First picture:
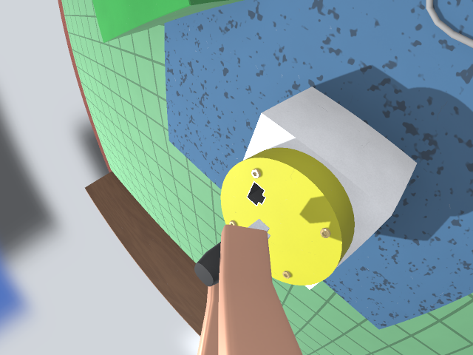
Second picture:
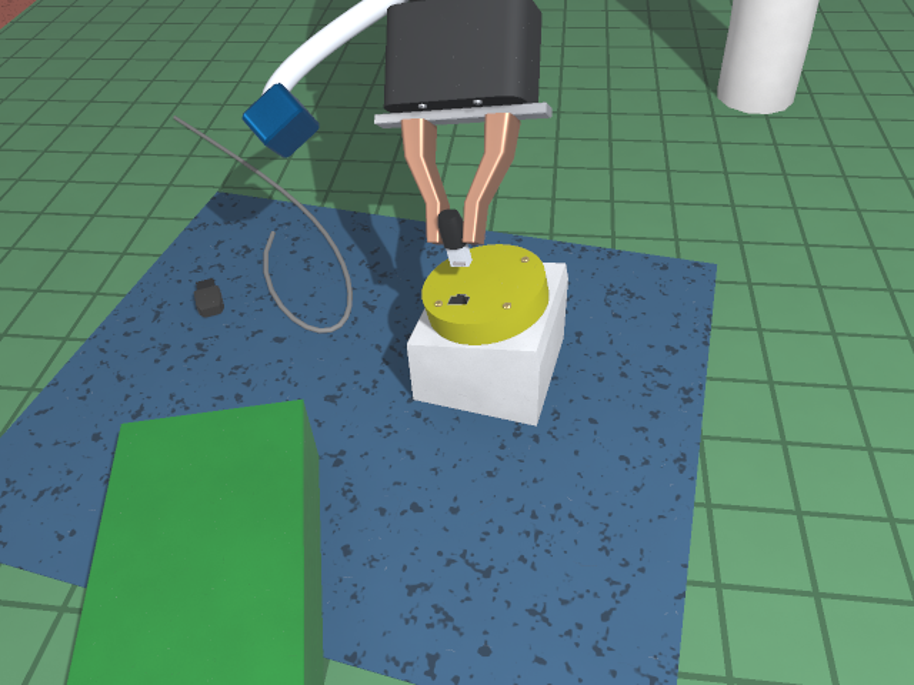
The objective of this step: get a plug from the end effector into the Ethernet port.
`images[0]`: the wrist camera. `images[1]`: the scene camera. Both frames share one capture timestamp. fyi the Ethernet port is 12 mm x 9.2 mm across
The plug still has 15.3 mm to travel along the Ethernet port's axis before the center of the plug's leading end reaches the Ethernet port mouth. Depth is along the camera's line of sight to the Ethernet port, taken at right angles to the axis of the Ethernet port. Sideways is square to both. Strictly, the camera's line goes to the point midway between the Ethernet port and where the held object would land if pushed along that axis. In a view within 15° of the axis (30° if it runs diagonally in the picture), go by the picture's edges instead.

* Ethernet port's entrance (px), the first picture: (255, 193)
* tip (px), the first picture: (260, 230)
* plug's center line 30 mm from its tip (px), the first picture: (214, 266)
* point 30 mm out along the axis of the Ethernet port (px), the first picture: (213, 221)
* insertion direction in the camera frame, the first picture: [0.66, -0.37, 0.65]
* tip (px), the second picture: (461, 263)
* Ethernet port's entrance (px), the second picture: (458, 300)
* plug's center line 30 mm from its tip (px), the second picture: (450, 222)
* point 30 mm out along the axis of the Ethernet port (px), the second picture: (447, 261)
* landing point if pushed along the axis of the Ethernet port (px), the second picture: (467, 283)
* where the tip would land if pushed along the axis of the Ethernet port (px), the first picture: (278, 215)
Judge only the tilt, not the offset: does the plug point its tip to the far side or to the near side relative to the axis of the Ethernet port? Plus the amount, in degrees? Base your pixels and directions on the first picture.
0°
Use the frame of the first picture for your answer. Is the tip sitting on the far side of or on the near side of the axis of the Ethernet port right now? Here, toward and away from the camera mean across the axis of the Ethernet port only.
near side
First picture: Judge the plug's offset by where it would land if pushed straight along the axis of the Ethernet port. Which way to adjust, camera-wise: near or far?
Far.
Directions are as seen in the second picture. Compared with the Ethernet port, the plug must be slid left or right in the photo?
Left
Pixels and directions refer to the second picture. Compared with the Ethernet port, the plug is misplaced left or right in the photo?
Right
